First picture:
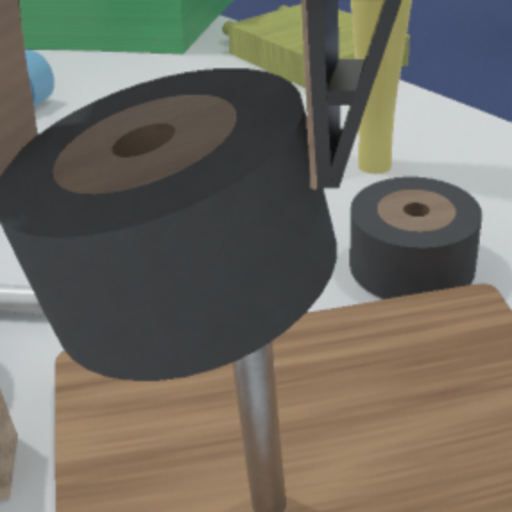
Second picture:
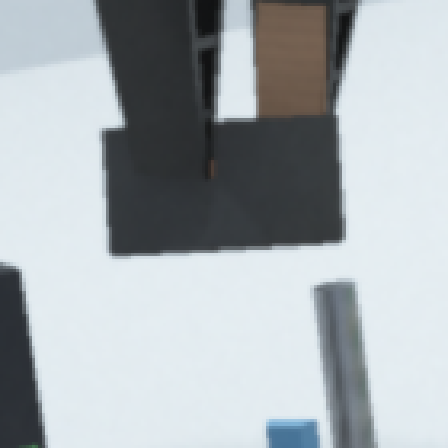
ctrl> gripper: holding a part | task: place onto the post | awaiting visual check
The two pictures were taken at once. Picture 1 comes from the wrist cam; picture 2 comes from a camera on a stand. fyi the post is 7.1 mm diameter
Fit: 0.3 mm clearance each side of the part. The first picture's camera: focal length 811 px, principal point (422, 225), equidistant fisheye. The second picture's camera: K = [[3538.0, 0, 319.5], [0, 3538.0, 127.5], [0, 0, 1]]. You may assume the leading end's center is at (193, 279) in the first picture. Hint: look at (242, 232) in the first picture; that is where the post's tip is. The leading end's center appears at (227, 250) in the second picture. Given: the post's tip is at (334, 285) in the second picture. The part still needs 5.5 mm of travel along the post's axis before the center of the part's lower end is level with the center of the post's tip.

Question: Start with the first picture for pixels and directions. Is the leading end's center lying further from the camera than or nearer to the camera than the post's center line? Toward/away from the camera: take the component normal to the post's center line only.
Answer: nearer
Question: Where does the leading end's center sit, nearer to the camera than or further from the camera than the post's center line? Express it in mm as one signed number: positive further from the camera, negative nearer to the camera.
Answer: -18
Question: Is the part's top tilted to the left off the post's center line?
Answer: yes
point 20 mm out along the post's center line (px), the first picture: (234, 110)
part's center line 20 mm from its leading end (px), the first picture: (144, 141)
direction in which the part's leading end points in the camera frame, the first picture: [0.14, 0.82, 0.56]
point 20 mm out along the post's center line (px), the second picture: (317, 160)
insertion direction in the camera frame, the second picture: [0.13, 0.98, 0.16]
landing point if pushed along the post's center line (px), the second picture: (231, 284)
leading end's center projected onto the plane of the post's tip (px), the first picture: (198, 312)
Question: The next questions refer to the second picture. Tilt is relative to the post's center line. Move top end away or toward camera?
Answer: toward
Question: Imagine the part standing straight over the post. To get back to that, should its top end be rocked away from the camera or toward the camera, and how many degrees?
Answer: Toward the camera, 11 degrees.
